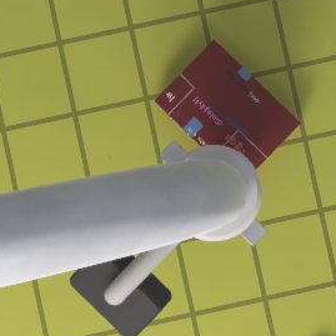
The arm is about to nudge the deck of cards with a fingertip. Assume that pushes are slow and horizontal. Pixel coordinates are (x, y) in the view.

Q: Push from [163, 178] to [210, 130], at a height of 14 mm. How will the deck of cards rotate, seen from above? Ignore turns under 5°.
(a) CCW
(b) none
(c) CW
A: b
